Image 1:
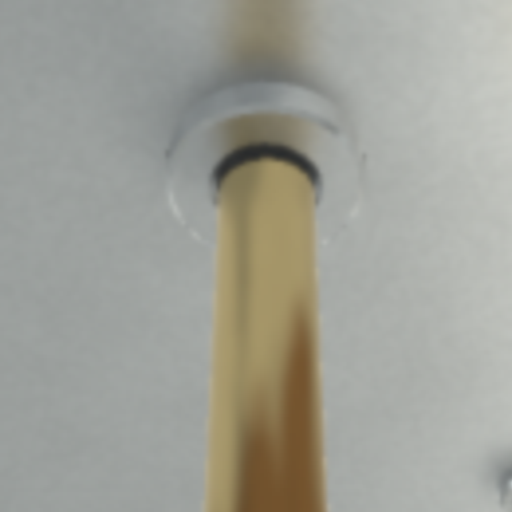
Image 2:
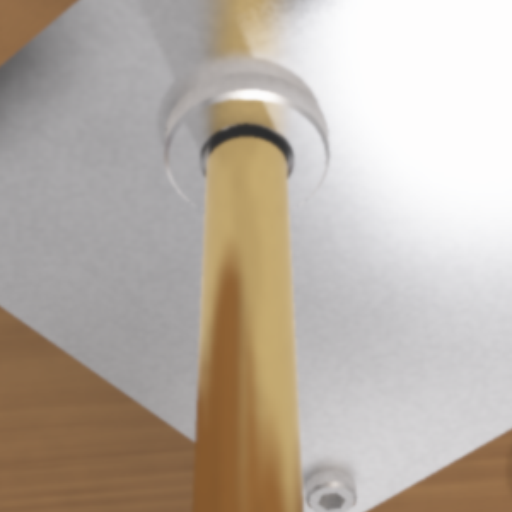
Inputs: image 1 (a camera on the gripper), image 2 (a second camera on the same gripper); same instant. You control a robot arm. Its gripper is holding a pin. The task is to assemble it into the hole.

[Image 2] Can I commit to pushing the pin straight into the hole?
Yes. It's lined up and straight, so slide it straight in.

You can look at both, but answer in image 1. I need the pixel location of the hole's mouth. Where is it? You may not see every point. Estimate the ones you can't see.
(265, 187)

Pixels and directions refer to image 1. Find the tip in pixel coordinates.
(266, 198)

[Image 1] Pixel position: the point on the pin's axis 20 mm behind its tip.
(265, 433)

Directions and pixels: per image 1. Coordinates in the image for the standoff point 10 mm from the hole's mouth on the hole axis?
(265, 291)

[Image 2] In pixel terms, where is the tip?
(246, 169)

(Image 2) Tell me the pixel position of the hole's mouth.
(247, 160)

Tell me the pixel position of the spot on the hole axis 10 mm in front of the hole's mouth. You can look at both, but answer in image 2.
(247, 247)

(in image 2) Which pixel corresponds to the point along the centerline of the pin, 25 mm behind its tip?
(247, 426)

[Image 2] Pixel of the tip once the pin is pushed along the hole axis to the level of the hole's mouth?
(246, 160)

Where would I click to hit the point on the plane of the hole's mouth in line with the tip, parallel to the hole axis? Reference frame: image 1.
(266, 187)
